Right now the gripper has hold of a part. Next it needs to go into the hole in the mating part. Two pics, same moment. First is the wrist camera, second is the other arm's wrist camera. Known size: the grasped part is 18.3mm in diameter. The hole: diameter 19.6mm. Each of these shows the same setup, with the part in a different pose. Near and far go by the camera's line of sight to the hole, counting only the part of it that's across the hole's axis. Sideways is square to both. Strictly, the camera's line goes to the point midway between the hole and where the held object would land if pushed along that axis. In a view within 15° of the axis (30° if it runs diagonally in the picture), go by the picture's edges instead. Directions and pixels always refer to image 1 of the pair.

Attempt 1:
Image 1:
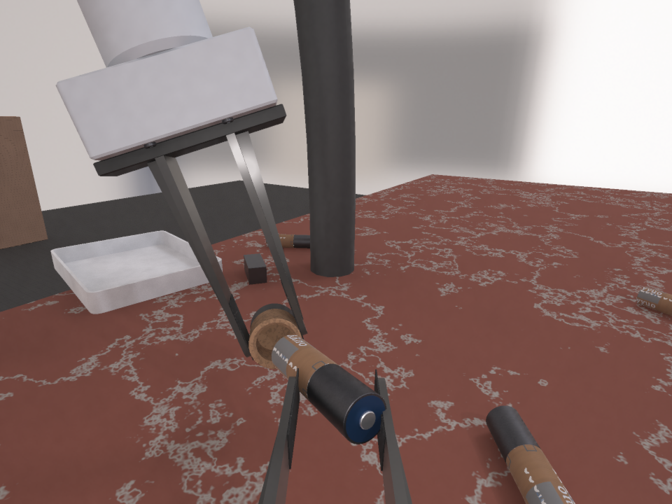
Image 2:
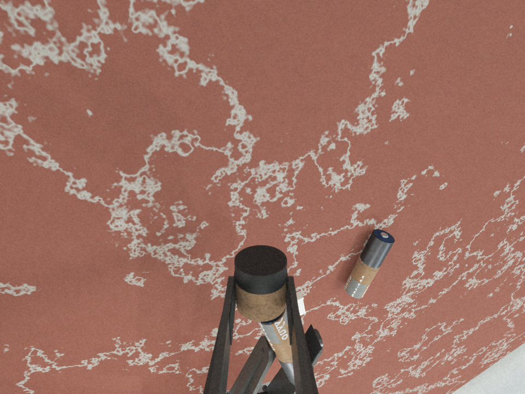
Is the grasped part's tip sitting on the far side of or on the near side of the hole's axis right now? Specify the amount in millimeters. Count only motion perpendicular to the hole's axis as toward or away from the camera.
far side, 2.2 mm

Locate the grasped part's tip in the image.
(288, 352)

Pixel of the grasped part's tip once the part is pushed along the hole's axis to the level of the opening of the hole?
(287, 346)

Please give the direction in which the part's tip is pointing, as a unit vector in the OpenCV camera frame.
[-0.51, -0.12, 0.85]

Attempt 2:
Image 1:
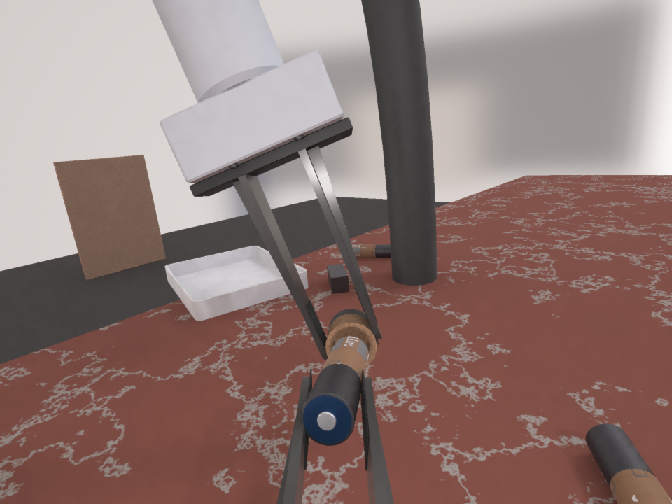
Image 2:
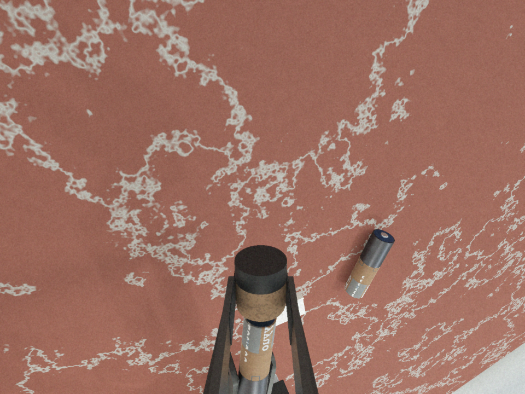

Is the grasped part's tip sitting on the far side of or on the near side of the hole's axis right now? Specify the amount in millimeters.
0.0 mm

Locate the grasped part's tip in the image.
(350, 353)

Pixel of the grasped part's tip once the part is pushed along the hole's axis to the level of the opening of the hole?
(350, 347)

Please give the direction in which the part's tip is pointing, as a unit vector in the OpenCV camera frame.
[0.16, -0.07, 0.98]

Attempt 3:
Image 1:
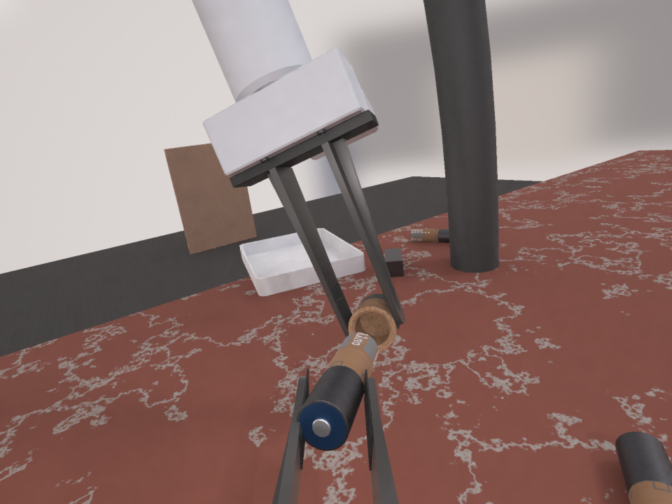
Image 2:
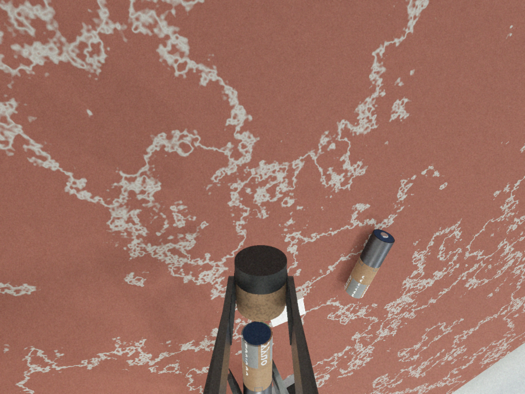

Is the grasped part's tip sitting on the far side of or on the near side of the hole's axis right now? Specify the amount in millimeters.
far side, 2.6 mm

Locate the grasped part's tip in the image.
(360, 349)

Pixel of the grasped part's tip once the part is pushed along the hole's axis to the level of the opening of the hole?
(368, 333)

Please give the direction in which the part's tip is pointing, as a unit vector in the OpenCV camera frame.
[0.26, -0.14, 0.95]

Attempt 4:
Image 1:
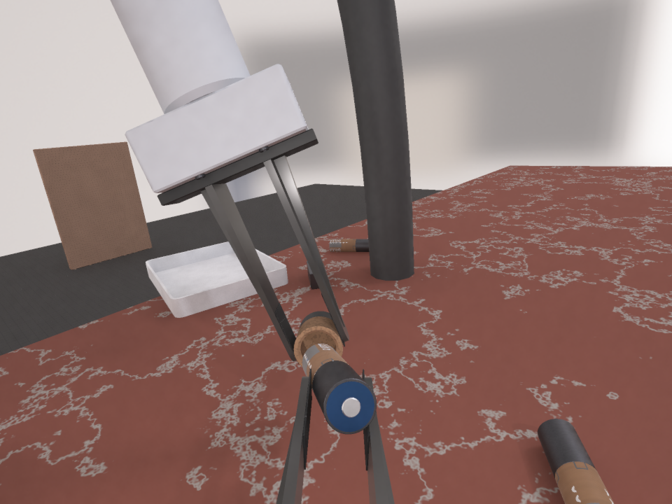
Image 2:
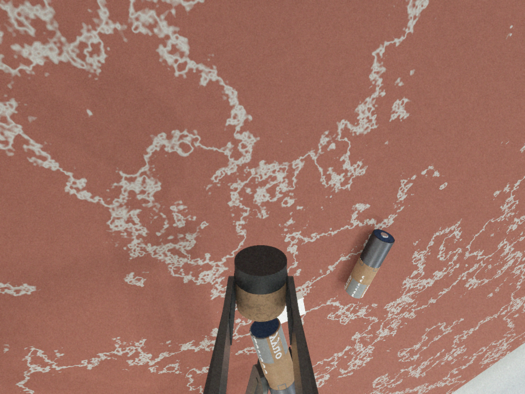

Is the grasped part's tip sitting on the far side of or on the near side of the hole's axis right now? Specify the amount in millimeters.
near side, 1.0 mm

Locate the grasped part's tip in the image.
(320, 362)

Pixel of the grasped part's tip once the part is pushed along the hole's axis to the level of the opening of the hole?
(321, 348)

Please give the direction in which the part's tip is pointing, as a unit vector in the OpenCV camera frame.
[-0.19, 0.06, 0.98]
